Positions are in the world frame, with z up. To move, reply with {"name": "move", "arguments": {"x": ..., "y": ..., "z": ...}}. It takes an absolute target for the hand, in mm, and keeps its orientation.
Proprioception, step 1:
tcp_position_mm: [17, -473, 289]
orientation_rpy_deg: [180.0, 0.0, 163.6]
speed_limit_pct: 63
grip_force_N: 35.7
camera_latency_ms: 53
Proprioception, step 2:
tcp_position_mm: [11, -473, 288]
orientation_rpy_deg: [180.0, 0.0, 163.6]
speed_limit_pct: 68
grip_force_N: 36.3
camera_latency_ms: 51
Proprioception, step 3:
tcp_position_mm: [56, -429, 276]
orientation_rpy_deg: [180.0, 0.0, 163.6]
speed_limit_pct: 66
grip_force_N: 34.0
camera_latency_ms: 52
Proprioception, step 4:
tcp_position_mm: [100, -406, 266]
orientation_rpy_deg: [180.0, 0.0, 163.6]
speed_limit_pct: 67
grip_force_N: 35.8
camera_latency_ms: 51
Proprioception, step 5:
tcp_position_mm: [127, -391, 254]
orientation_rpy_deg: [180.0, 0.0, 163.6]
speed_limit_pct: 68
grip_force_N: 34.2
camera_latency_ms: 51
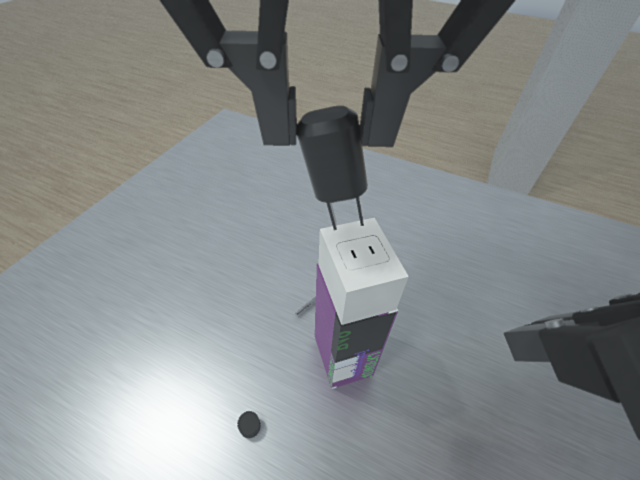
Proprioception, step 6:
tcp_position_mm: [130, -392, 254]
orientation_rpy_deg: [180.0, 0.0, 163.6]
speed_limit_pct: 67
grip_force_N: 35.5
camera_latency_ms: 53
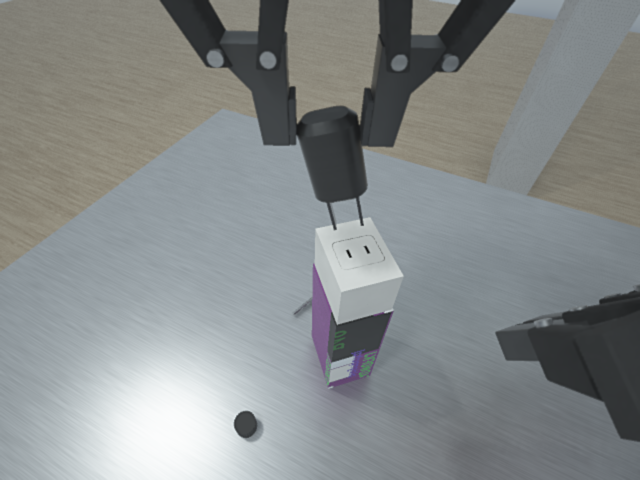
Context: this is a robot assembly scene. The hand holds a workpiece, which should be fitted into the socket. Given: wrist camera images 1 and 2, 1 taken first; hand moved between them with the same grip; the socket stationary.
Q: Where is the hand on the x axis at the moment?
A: 130

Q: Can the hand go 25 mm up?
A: {"name": "move", "arguments": {"x": 130, "y": -392, "z": 279}}
